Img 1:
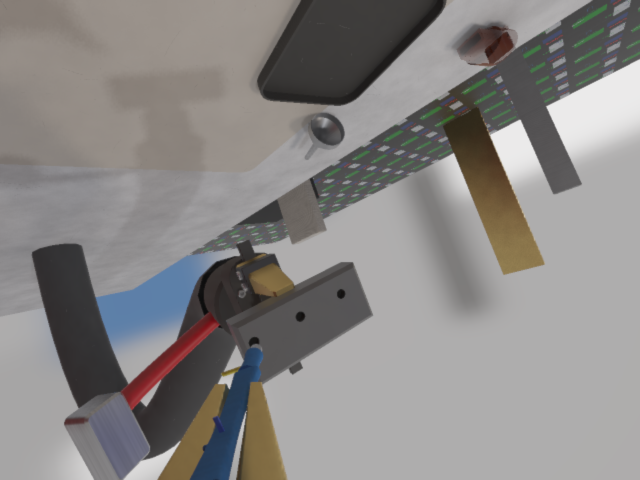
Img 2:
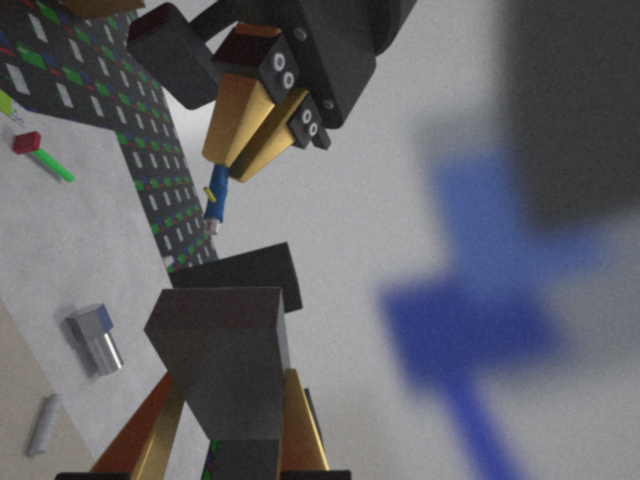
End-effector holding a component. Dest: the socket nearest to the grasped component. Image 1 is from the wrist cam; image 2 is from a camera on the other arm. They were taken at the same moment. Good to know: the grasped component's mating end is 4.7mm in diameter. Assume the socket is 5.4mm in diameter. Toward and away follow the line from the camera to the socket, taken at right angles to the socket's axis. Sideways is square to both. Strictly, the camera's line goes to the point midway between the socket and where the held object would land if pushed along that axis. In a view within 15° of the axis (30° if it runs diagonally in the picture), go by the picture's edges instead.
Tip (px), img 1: [256, 349]
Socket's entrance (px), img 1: [254, 342]
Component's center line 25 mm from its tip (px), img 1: [242, 387]
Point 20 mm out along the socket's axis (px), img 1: [266, 353]
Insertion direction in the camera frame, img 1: [-0.43, 0.05, 0.90]
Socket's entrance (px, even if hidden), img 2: [211, 297]
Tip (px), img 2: [210, 233]
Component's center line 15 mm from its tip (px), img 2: [217, 195]
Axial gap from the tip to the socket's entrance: 26.2 mm
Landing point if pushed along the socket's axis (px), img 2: [189, 288]
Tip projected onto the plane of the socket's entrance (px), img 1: [242, 335]

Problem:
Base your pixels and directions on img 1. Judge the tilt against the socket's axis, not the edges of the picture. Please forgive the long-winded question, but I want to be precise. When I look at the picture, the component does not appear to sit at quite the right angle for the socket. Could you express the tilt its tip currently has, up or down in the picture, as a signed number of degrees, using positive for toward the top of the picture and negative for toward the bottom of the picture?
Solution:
+13°

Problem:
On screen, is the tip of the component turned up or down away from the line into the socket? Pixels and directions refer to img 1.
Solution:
up

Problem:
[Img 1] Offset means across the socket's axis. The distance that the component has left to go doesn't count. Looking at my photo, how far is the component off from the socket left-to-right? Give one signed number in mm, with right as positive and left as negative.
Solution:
-5.9 mm

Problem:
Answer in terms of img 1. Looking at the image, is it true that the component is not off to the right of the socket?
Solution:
Yes

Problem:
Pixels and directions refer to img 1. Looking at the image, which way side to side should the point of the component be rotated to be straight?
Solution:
Left

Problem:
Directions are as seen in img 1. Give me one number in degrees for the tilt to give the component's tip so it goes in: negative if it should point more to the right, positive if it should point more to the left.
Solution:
+25°

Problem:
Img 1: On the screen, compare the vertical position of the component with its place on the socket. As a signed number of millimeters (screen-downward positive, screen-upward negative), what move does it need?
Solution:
+3.9 mm

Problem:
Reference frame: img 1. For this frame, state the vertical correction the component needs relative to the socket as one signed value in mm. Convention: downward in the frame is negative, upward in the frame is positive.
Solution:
-3.9 mm
